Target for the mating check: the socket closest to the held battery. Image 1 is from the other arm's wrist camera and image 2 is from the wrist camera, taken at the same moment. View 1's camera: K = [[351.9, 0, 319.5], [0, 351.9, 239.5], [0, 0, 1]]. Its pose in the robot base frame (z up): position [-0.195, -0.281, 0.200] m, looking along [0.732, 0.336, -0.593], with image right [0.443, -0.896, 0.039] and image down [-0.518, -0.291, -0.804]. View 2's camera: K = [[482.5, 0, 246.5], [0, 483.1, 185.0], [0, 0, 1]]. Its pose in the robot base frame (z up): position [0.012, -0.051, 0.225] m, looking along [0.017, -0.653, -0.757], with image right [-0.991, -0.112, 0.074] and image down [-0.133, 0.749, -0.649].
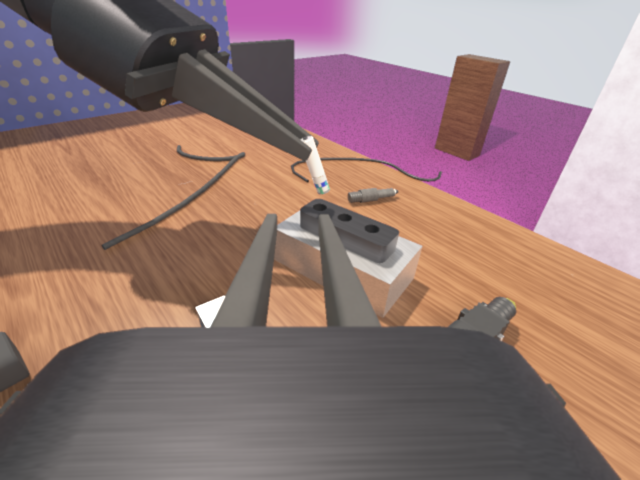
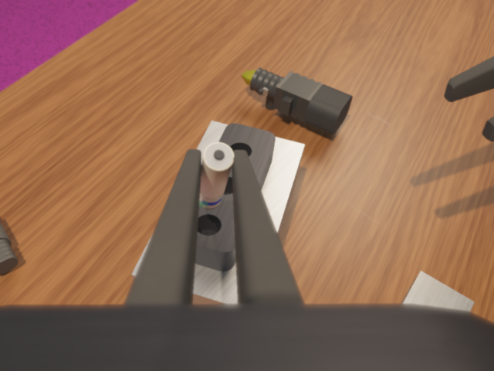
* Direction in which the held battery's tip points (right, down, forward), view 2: [-0.15, 0.35, 0.93]
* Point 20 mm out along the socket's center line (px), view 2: (208, 196)
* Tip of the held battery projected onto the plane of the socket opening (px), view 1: (322, 207)
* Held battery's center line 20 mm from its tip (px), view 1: (315, 168)

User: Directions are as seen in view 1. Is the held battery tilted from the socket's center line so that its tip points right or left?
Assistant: Right

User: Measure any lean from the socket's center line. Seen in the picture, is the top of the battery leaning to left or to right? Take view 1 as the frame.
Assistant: left
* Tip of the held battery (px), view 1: (323, 191)
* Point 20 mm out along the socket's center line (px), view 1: (320, 185)
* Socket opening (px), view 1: (319, 207)
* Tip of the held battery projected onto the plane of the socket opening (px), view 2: (208, 219)

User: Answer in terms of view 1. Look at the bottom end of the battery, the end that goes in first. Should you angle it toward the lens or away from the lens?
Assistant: away

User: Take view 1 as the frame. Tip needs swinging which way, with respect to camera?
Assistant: Away from the camera.
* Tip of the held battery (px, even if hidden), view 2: (209, 198)
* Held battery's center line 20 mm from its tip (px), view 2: (212, 181)
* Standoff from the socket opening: 15.2 mm
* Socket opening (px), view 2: (208, 224)
